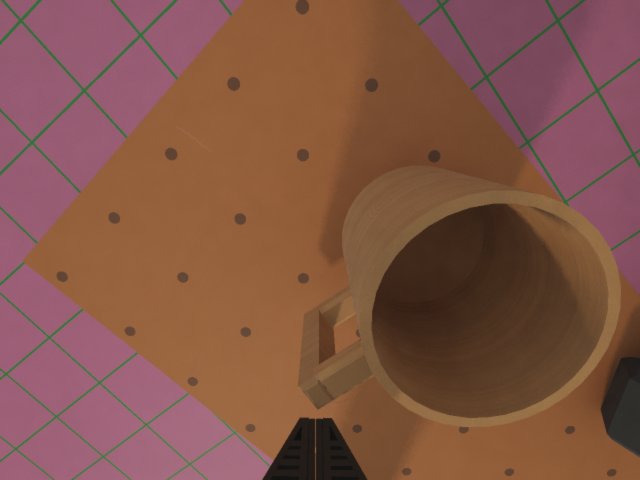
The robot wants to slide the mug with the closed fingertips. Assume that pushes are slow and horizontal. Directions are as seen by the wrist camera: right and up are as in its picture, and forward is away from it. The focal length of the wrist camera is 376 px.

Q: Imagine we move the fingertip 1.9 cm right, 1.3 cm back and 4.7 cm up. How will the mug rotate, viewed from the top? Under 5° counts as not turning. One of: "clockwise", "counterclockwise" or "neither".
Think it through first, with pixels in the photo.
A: The push goes from (315, 432) to (375, 306).
In the photo, it goes mostly up.
The center of mass is at (423, 271). Projected to the push's height, it's at (456, 313).
The push's line passes left of the center of mass.
Pushing up, left of the center of mass, turns it clockwise.
Answer: clockwise

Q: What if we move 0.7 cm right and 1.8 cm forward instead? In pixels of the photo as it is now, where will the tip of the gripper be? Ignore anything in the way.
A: (334, 409)

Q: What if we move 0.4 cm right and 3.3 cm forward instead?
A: (325, 394)

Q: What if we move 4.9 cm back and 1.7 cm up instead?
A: (313, 468)

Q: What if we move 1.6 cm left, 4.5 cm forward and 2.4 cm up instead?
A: (283, 333)

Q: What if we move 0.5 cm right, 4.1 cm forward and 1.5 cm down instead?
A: (327, 420)

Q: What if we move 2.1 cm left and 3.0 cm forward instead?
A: (268, 397)

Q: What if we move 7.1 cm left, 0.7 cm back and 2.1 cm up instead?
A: (103, 381)
